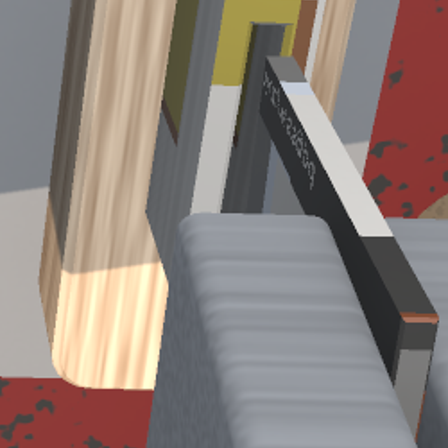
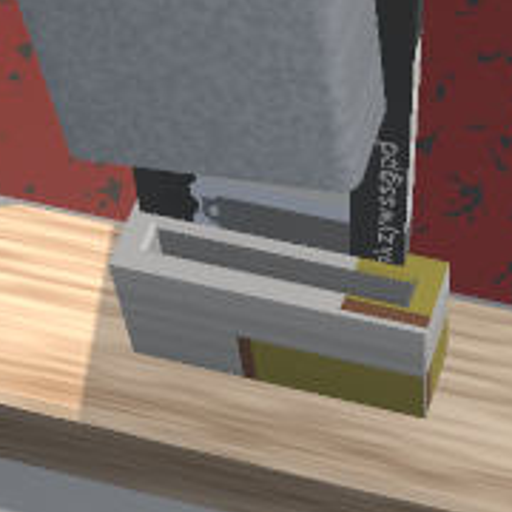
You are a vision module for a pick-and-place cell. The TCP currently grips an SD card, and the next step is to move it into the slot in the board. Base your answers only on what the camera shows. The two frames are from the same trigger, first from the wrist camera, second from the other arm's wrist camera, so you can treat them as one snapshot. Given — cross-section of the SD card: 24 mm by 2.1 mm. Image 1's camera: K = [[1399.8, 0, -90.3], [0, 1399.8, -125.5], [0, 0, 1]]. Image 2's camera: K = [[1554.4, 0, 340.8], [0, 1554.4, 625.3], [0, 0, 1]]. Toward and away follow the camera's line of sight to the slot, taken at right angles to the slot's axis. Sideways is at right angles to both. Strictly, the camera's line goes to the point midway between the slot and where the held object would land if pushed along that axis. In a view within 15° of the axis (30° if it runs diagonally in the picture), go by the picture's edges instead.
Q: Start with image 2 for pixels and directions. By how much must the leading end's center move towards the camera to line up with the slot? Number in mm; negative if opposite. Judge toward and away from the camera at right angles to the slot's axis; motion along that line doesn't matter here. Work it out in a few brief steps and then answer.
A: Image 2: leading end at (273, 231), slot at (277, 263)
Image 1: leading end at (261, 191), slot at (247, 160)
Let g be the gap along the axis, d the offset away from image 2's camera, and s the offset to the right in image 2
s ≈ 0.0 mm
In image 2 it looks 2.7 mm out along the axis: 0.62 g + 0.78 d = 2.7
In image 1 it looks 0.0 mm across the axis (right is positive): -1.0 d + 0.09 s = 0.0
Solving: g = 4.4 mm, d = 0.0 mm
Final answer: 0.0
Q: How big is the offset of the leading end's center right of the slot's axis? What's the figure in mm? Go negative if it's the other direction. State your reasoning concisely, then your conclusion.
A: Leading end at (273, 231), slot at (277, 263)
Gap along the axis ≈ 4.4 mm
Pushed straight in, it lands at (278, 263)
Its miss has a component of 0.2 px right
Scale that way ≈ 11.07 px/mm
Offset = 0.2 / 11.07 = 0.0 mm
Final answer: 0.0
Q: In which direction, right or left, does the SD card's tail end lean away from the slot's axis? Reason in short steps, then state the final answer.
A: Leading end at (273, 231)
10 mm back along its center line: (268, 149)
If it were straight, that would be at (263, 151)
The difference has a component of 5.8 px right
At about 12.2 px/mm, that's 5.8 / 12.2 = 0.5 mm
Its tail end leans asin(0.5 / 10) = 3° that way, so its leading end points left
Final answer: right
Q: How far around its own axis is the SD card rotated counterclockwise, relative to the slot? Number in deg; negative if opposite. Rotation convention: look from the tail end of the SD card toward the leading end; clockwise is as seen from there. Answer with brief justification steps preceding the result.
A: Across its leading end, its midline runs from (143, 204) to (406, 259)
Matched to the slot, that would run from (145, 201) to (405, 262)
So it's rolled about 2° counterclockwise
Final answer: 2
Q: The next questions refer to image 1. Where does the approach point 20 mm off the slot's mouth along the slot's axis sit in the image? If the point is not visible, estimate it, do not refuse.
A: (321, 321)
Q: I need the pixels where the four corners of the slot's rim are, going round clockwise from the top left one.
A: (253, 26), (287, 28), (241, 283), (210, 282)
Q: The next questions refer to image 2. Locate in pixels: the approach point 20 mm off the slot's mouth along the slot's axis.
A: (256, 102)
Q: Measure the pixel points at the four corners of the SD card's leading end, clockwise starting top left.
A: (147, 195), (409, 250), (403, 268), (140, 213)
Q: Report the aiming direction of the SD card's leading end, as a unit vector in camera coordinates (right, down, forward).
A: [0.00, 0.45, 0.90]
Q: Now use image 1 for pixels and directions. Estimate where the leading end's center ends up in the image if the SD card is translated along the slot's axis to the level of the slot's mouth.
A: (247, 160)
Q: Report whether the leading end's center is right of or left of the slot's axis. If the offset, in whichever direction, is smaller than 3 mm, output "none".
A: none
